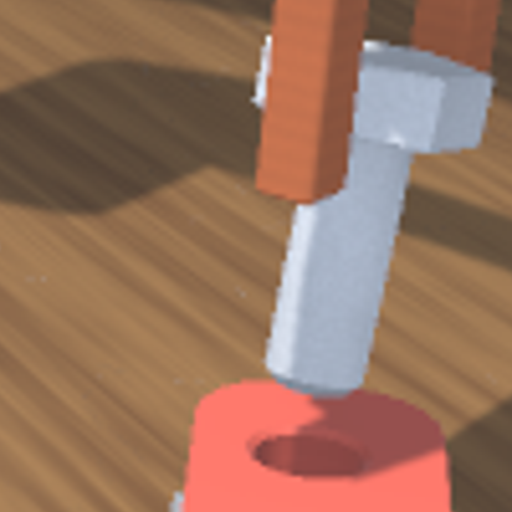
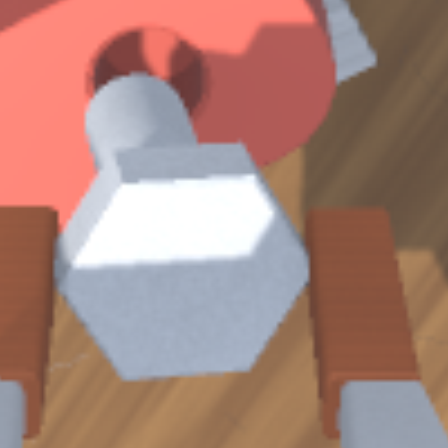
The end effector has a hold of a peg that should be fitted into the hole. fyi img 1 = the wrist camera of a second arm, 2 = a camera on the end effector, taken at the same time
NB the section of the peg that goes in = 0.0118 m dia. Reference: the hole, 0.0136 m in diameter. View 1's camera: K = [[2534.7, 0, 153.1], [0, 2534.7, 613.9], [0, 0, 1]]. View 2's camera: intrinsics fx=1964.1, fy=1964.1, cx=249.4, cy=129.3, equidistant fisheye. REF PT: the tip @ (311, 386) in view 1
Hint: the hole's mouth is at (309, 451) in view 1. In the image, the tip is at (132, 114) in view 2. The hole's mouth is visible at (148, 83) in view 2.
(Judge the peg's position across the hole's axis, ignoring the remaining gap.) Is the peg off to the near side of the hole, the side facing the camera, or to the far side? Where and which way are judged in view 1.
near
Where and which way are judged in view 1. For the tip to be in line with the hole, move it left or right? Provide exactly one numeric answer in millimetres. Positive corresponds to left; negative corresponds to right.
-0.8
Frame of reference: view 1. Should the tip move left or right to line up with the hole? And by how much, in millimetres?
Right, 0.8 mm
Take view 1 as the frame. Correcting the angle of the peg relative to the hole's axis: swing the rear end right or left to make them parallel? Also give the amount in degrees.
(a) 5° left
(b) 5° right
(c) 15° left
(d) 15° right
a
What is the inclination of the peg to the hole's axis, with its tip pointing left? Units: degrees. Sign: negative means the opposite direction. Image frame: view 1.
+5
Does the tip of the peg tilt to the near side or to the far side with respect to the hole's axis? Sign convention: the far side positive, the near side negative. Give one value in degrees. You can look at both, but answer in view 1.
-8
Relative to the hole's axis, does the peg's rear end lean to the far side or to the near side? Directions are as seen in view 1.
Far side
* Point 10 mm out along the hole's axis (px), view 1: (319, 374)
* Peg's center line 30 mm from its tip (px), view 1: (364, 134)
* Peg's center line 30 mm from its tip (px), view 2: (174, 238)
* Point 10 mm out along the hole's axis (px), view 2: (146, 118)
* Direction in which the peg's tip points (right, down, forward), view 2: [-0.19, -0.43, 0.88]
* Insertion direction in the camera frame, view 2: [-0.03, -0.43, 0.90]
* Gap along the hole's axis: 9.0 mm
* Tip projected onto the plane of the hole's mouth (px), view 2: (134, 83)
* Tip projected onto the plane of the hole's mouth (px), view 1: (302, 455)
